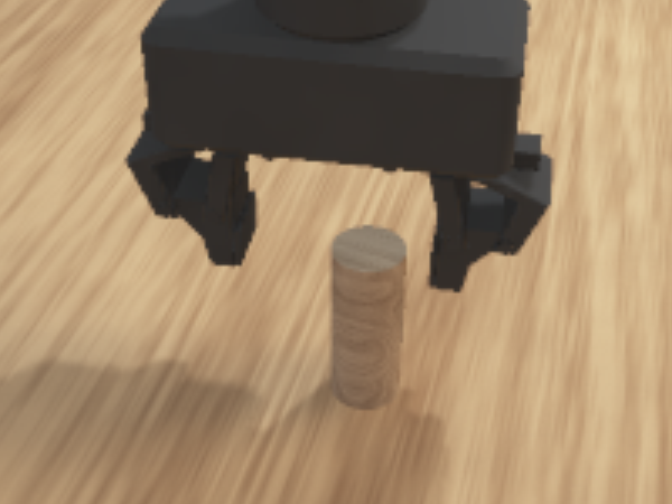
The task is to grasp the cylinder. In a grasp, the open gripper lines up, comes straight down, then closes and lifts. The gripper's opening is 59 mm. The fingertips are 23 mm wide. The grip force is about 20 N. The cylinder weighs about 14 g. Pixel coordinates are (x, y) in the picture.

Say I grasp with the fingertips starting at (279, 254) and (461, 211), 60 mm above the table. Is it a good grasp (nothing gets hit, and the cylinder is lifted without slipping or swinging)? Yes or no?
No
